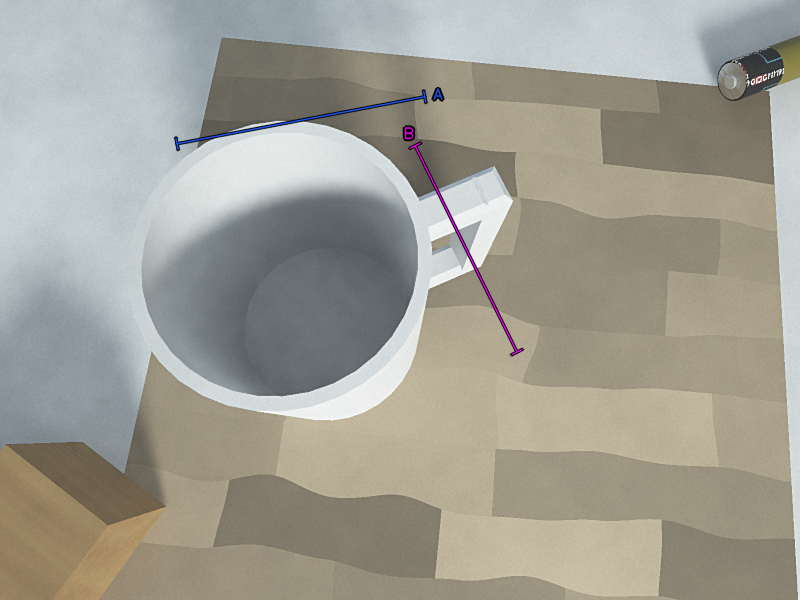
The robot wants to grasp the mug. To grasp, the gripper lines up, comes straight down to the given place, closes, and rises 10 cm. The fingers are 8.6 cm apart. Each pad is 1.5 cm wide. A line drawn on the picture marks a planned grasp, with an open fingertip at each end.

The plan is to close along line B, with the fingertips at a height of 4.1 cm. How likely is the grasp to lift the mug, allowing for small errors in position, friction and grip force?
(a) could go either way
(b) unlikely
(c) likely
c
